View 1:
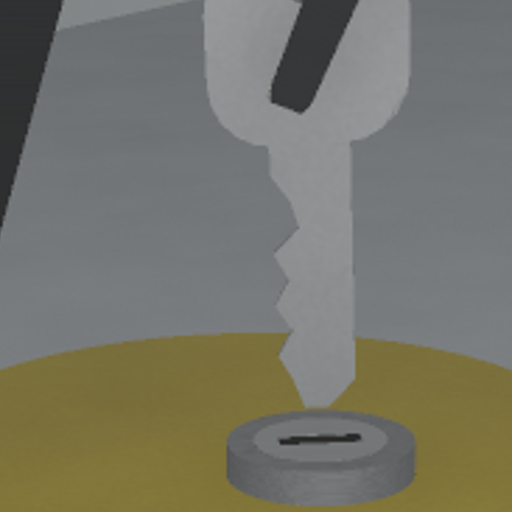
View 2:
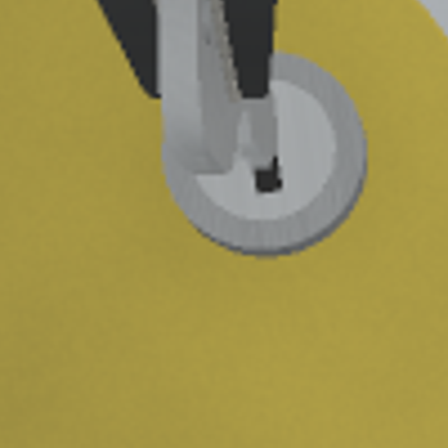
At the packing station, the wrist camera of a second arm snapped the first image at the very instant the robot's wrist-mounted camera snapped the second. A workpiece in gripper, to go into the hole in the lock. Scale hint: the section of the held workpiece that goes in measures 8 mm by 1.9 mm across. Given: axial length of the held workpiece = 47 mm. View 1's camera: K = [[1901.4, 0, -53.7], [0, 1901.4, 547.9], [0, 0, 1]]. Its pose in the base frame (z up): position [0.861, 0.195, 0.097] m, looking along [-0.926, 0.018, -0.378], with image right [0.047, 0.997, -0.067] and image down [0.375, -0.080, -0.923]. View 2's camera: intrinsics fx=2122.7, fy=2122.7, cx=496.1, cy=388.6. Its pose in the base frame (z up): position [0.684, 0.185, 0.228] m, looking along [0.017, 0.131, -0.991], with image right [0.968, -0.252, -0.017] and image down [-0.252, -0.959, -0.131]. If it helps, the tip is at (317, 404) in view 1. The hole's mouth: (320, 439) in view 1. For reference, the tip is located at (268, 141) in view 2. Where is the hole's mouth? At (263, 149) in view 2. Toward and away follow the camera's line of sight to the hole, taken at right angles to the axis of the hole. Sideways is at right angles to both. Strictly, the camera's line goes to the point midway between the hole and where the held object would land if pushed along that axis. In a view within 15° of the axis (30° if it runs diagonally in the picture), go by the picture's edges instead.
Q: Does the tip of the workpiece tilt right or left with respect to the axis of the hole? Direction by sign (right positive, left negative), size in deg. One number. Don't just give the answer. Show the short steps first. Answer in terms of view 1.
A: Tip at (317, 404)
20 mm back along its center line: (311, 215)
If it were straight, that would be at (318, 215)
The difference has a component of 6.9 px left
At about 10.12 px/mm, that's 6.9 / 10.12 = 0.7 mm
Its rear end leans asin(0.7 / 20) = 2° that way, so its tip points right
=> 2

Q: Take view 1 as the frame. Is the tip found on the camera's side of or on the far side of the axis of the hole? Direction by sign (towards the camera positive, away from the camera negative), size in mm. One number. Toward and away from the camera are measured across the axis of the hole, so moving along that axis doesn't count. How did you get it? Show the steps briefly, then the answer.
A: View 1: tip at (317, 404), hole at (320, 439)
View 2: tip at (268, 141), hole at (263, 149)
Let g be the gap along the axis, d the offset away from view 1's camera, and s the offset to the right in view 1
s ≈ -0.3 mm
In view 1 it looks 3.6 mm out along the axis: 0.94 g + 0.33 d = 3.6
In view 2 it looks 0.8 mm across the axis (right is positive): -0.9 d + 0.44 s = 0.8
Solving: g = 4.2 mm, d = -1.0 mm
=> 1.0

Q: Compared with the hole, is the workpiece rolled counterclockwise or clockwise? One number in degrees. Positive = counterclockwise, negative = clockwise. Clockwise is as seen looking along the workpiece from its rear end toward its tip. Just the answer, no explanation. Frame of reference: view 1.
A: -9
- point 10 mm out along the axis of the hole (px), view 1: (320, 348)
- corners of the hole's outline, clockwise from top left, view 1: (277, 437), (359, 433), (363, 441), (280, 445)
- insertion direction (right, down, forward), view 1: [0.07, 0.92, 0.38]
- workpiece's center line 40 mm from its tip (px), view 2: (194, 29)
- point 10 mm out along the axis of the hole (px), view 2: (249, 122)
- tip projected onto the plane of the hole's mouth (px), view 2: (273, 152)
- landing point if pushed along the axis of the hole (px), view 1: (316, 442)
